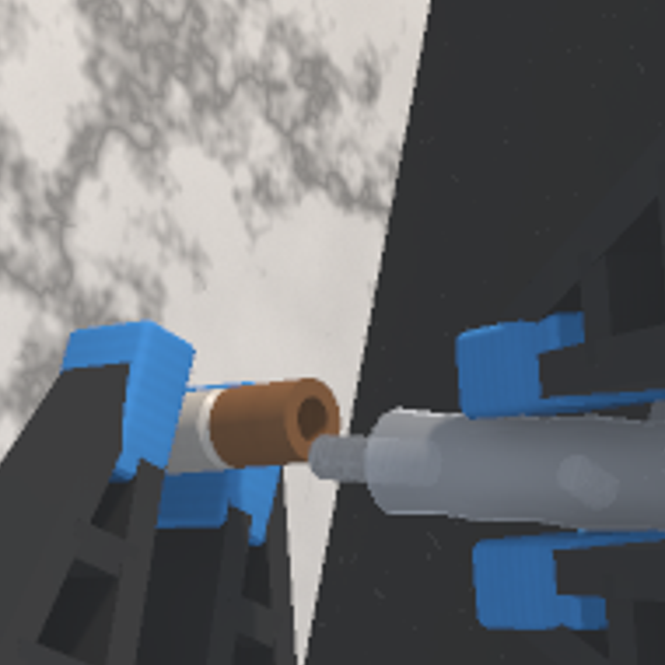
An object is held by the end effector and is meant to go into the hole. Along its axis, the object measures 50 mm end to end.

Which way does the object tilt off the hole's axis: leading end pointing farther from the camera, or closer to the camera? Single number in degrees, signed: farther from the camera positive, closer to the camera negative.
0
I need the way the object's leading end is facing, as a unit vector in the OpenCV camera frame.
[-0.74, -0.07, 0.67]
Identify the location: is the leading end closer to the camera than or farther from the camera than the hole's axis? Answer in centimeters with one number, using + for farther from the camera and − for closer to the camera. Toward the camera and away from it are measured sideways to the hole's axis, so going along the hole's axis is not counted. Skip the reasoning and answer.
-0.4
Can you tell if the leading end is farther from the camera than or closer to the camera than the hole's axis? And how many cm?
0.4 cm closer
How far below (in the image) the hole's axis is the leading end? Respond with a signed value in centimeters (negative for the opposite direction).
+0.3
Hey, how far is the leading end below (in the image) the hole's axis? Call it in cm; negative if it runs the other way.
+0.3
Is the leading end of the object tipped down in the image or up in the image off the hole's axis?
Up
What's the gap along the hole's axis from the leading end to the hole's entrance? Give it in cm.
0.4 cm
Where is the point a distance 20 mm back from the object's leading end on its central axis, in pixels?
(518, 468)
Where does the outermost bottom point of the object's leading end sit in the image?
(322, 479)
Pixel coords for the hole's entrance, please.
(313, 420)
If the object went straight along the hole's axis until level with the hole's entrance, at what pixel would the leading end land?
(285, 460)
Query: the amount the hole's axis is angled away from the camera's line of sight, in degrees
49
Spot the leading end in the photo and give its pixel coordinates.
(322, 457)
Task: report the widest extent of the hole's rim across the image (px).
46
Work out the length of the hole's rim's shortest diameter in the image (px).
30
